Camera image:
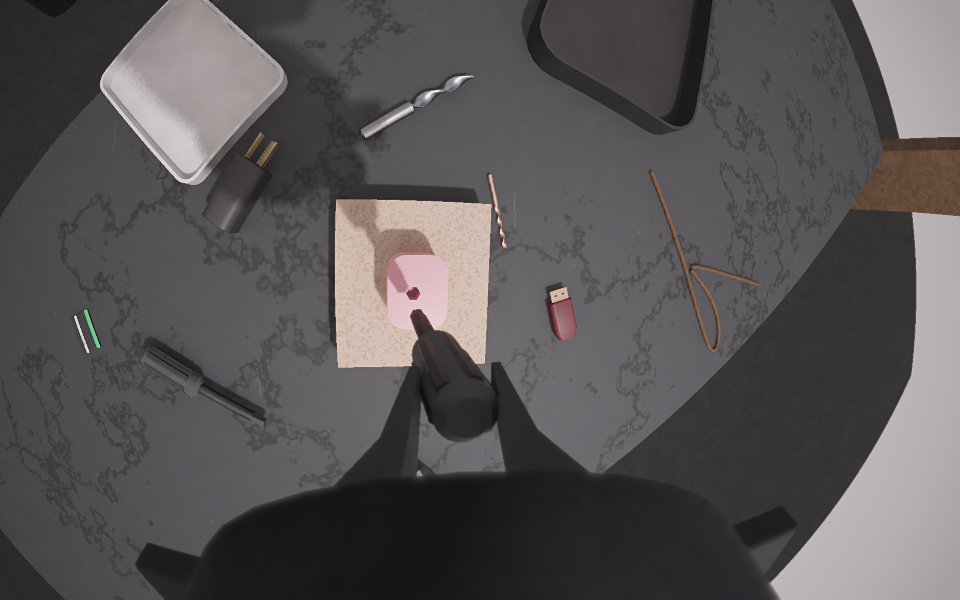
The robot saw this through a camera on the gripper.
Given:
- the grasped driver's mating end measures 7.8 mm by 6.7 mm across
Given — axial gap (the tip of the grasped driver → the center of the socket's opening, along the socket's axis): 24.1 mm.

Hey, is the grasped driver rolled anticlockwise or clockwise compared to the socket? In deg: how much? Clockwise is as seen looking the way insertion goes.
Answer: 4 degrees anticlockwise
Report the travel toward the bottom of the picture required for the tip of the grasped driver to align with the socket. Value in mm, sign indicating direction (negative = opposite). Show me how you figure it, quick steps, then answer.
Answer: Tip at (417, 315), socket at (413, 293)
Gap along the axis ≈ 24.1 mm
Pushed straight in, it lands at (412, 306)
Its miss has a component of 13.2 px toward the bottom of the picture
Scale that way ≈ 1.79 px/mm
Offset = 13.2 / 1.79 = 7.4 mm
So: -7.4
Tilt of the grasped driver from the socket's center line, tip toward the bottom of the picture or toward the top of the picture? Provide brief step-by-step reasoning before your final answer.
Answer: Tip at (417, 315)
50 mm back along its center line: (432, 346)
If it were straight, that would be at (431, 342)
The difference has a component of 4.3 px toward the bottom of the picture
At about 2.56 px/mm, that's 4.3 / 2.56 = 1.7 mm
Its tail end leans asin(1.7 / 50) = 2° that way, so its tip points toward the top of the picture
So: up
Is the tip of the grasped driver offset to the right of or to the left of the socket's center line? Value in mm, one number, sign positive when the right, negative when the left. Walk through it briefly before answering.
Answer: Tip at (417, 315), socket at (413, 293)
Gap along the axis ≈ 24.1 mm
Pushed straight in, it lands at (412, 306)
Its miss has a component of 1.0 px to the left
Scale that way ≈ 1.8 px/mm
Offset = 1.0 / 1.8 = 0.6 mm
So: -0.6
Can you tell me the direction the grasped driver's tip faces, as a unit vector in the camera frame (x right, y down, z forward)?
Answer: [-0.27, -0.20, 0.94]
